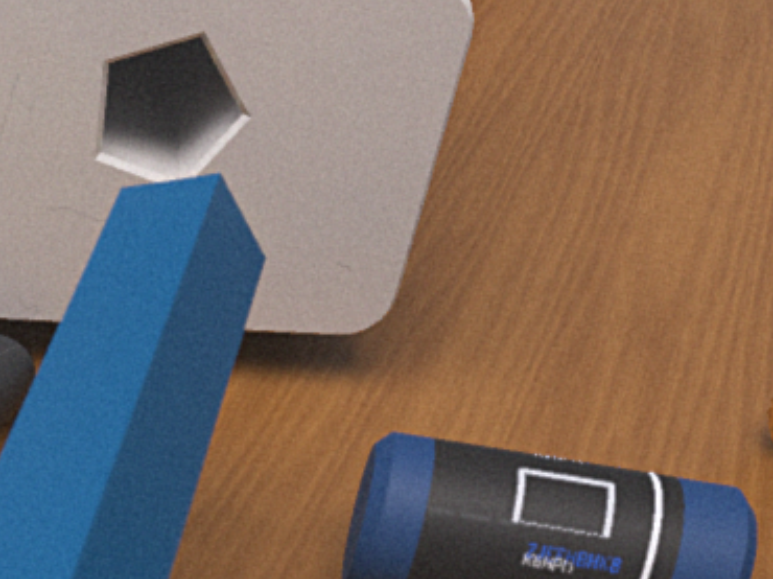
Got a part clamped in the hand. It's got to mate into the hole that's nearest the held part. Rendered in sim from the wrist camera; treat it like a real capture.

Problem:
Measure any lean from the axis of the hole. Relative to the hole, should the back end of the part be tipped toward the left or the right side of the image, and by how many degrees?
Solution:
Toward the right side, 13 degrees
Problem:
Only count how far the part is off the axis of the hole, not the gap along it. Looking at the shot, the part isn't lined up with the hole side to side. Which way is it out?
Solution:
Right
